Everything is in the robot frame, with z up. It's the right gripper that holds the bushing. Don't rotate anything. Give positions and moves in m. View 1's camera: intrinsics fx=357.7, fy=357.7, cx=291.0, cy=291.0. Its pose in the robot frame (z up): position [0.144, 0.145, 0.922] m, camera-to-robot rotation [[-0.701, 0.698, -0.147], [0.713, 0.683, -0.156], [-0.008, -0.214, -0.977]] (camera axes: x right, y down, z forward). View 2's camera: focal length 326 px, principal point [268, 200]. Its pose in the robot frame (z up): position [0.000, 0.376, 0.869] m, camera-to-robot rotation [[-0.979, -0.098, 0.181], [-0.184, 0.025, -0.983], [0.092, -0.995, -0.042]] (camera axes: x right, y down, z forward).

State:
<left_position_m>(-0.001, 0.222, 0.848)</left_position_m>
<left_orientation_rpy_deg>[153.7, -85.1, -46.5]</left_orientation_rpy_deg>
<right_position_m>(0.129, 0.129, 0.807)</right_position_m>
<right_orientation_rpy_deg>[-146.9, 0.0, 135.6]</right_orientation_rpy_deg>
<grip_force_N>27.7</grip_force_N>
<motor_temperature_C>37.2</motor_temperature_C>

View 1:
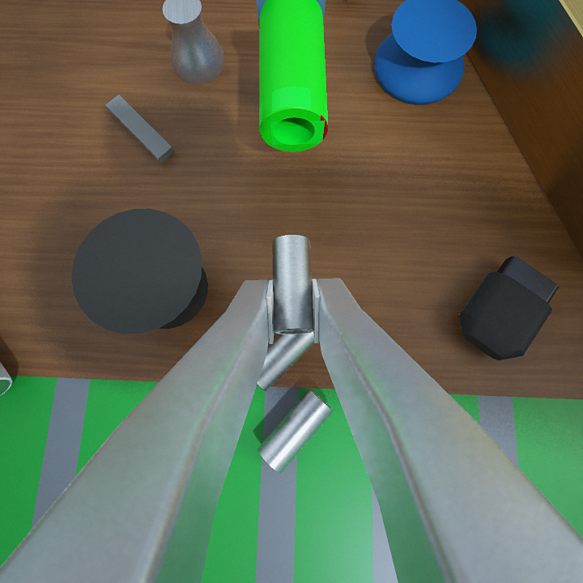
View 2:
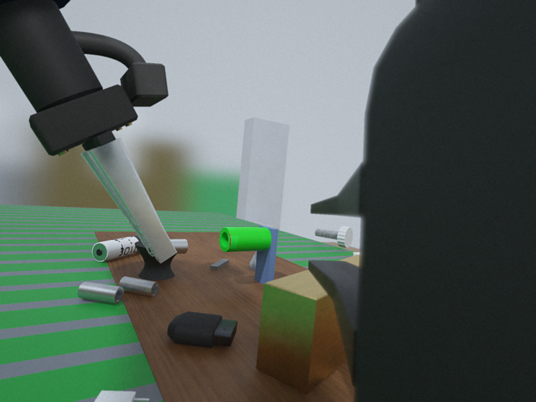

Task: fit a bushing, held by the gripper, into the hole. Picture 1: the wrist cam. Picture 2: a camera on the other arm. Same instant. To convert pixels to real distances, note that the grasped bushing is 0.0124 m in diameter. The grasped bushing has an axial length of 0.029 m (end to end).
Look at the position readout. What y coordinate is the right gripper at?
0.129 m

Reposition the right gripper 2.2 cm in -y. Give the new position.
(0.129, 0.107, 0.807)
